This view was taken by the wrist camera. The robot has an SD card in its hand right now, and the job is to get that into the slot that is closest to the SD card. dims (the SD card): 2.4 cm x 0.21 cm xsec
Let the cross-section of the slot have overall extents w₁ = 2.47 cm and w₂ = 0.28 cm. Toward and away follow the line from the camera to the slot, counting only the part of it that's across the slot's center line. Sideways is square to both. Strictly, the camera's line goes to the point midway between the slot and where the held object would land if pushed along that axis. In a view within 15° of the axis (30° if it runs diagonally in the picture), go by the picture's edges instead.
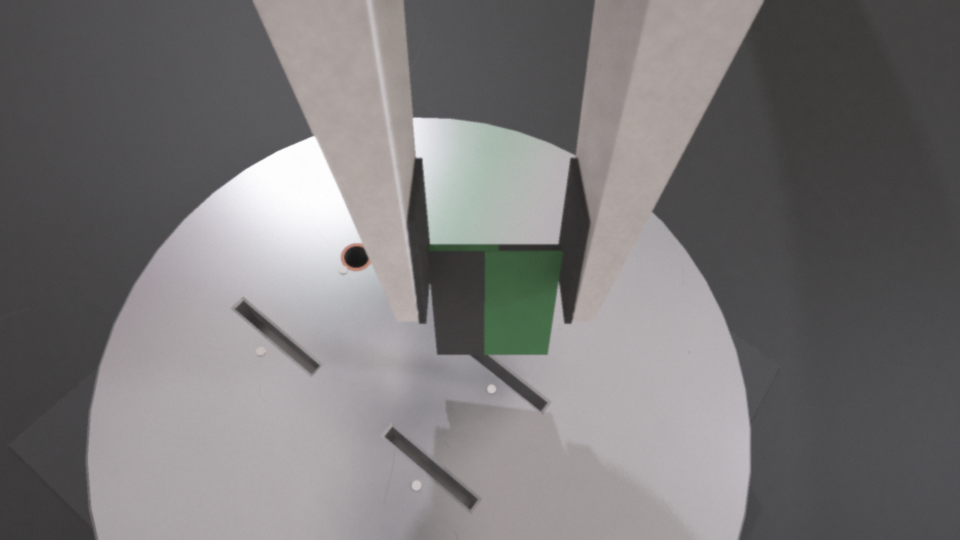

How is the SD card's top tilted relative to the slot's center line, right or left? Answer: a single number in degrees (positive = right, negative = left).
-15.2

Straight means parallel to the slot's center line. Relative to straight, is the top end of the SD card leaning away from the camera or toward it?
It leans 13.4 degrees away from the camera.

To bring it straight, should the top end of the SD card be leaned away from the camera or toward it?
Lean it 13.4 degrees toward the camera.

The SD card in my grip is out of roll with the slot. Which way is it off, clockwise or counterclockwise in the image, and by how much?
Counterclockwise, by 36.6°.

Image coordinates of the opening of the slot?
[503, 373]

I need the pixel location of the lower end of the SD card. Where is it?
[492, 351]

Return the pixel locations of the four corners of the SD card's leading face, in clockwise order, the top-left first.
[437, 347], [546, 347], [547, 355], [437, 355]

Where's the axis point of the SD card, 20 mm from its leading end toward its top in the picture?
[493, 291]

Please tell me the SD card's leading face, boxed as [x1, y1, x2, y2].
[437, 347, 547, 355]

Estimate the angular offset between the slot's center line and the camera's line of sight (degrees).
16.6°

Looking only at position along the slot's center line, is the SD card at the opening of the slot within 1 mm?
no

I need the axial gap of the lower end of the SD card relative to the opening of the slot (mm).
13 mm

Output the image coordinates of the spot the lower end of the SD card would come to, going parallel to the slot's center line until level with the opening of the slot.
[484, 366]

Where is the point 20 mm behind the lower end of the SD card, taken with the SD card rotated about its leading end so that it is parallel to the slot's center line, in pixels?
[507, 322]
